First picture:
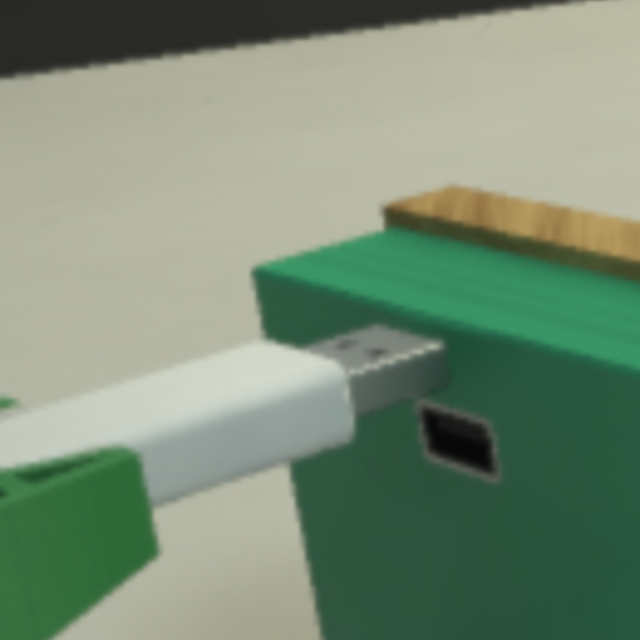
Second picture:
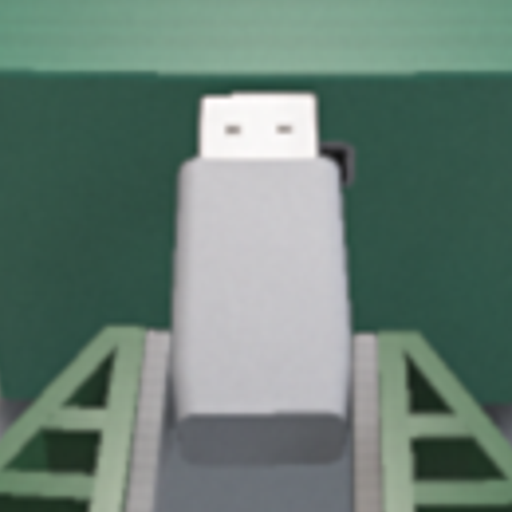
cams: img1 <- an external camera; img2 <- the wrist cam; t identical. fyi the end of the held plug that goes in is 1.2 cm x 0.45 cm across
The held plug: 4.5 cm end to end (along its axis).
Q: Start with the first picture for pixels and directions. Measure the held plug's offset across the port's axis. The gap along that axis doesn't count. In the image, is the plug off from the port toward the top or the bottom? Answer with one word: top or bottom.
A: top
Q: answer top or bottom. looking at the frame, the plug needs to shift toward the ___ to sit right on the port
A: bottom
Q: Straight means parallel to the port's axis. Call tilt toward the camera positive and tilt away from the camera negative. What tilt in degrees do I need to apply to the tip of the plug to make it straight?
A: +2°
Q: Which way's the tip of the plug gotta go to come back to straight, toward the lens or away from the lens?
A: Toward
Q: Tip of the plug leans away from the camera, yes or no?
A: Yes
